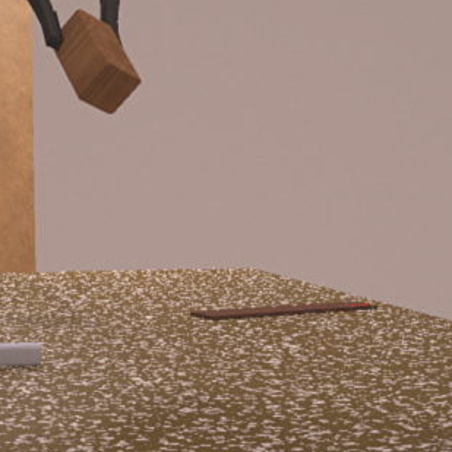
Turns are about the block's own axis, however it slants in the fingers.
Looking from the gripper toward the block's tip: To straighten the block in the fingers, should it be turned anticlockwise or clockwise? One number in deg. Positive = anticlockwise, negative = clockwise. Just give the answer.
-18

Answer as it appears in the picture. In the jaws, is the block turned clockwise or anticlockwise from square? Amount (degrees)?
clockwise, 18°

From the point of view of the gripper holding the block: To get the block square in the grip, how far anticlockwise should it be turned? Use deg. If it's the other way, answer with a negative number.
-18
